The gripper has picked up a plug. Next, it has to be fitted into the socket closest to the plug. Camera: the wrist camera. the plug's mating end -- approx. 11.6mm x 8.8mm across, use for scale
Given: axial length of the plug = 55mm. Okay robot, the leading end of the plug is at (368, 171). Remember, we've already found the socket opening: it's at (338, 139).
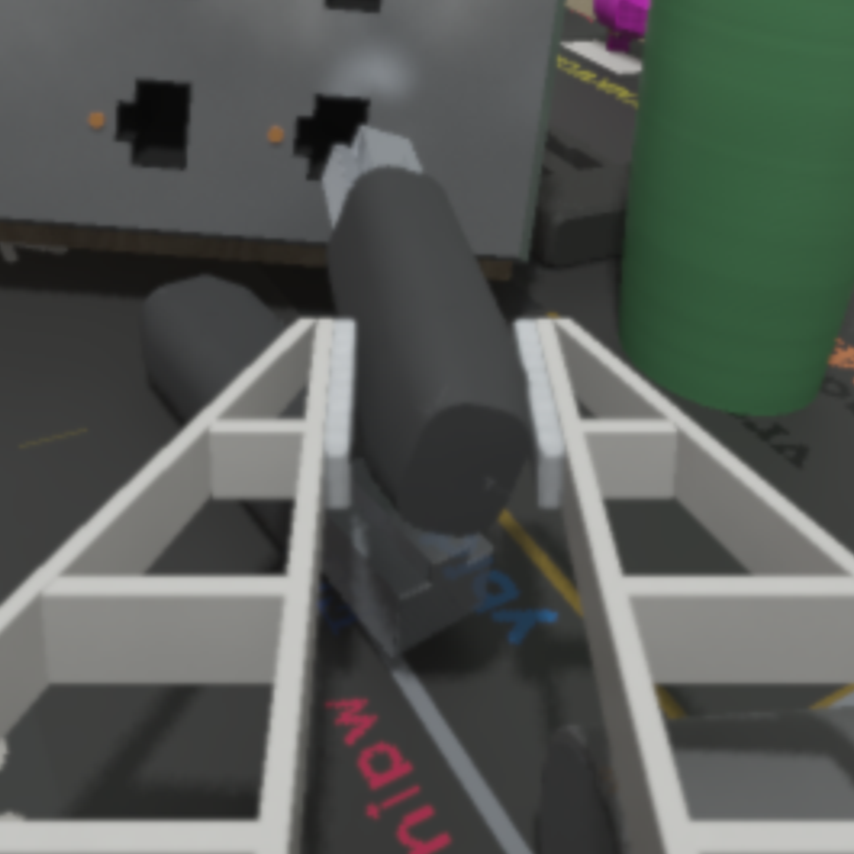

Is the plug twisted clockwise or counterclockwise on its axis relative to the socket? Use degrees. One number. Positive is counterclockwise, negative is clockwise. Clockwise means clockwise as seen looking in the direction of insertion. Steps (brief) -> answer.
Across its tip, its midline runs from (336, 162) to (400, 180)
Matched to the socket, that would run from (334, 170) to (402, 173)
So it's rolled about 14° clockwise
Answer: -14

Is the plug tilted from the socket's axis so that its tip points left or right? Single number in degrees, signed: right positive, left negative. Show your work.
Tip at (368, 171)
50 mm back along its center line: (450, 429)
If it were straight, that would be at (387, 428)
The difference has a component of 62.5 px right
At about 11.96 px/mm, that's 62.5 / 11.96 = 5.2 mm
Its tail end leans asin(5.2 / 50) = 6° that way, so its tip points left
Answer: -6

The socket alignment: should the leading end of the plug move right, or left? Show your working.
Tip at (368, 171), socket at (338, 139)
Gap along the axis ≈ 7.8 mm
Pushed straight in, it lands at (367, 147)
Its miss has a component of 28.5 px right
Scale that way ≈ 7.41 px/mm
Offset = 28.5 / 7.41 = 3.8 mm
Answer: Left

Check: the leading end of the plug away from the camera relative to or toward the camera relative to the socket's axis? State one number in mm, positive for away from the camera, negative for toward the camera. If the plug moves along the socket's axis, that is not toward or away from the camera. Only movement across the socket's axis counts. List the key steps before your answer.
Tip at (368, 171), socket at (338, 139)
Gap along the axis ≈ 7.8 mm
Pushed straight in, it lands at (367, 147)
Its miss has a component of 9.3 px away from the camera
Scale that way ≈ 6.92 px/mm
Offset = 9.3 / 6.92 = 1.3 mm
Answer: +1.3
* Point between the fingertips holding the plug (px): (434, 345)
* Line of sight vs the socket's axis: 23°
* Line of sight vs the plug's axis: 26°
